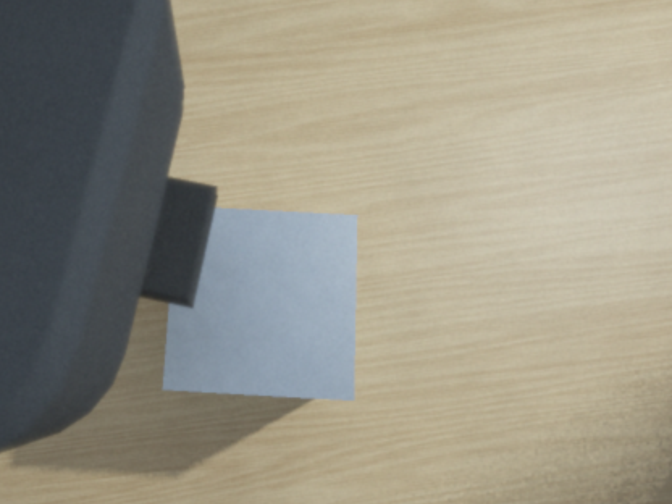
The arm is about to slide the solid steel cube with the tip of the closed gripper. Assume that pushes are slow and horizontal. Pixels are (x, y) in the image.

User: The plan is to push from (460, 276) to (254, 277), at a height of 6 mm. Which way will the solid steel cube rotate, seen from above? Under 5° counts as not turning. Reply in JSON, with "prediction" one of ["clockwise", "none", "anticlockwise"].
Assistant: {"prediction": "anticlockwise"}

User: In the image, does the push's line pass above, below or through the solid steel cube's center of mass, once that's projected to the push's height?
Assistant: Above it

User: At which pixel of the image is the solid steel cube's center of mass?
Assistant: (258, 310)
